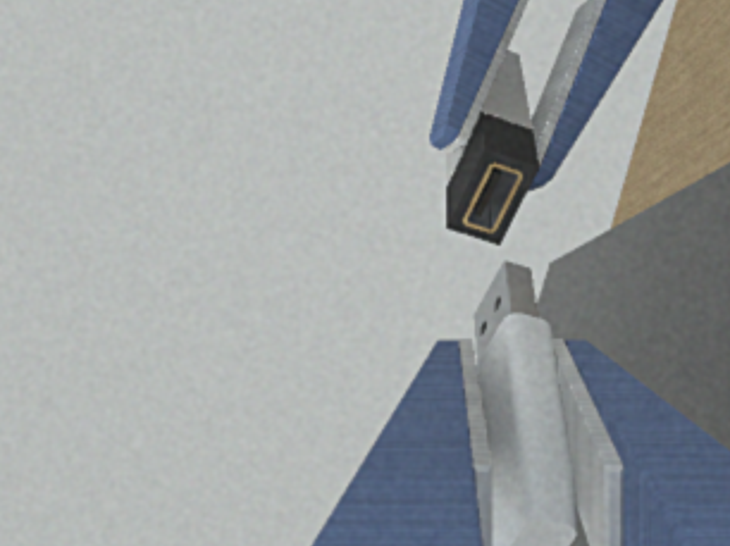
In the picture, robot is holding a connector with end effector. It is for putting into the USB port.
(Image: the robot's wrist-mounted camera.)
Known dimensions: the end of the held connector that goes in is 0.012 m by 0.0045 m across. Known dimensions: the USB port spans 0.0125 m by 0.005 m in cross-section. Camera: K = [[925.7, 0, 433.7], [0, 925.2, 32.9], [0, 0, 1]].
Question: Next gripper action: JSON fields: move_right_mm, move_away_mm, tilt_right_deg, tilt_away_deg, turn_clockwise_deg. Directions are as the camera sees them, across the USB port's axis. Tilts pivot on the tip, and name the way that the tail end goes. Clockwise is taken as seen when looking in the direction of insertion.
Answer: {"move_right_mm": -0.1, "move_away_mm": 0.0, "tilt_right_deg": -1, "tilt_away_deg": -5, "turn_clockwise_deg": 0}

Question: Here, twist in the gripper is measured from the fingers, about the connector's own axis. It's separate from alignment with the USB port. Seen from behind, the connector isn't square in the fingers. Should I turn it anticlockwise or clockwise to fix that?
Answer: anticlockwise

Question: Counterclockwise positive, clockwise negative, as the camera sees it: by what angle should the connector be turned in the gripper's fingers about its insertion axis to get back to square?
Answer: 21°
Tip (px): (501, 291)
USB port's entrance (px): (492, 198)
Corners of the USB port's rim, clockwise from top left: (493, 166), (519, 174), (491, 230), (465, 221)
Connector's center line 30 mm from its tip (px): (520, 468)
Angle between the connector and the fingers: 30 degrees
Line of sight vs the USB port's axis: 35 degrees
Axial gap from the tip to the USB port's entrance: 24.4 mm
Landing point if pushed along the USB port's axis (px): (493, 198)
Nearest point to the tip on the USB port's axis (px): (501, 291)
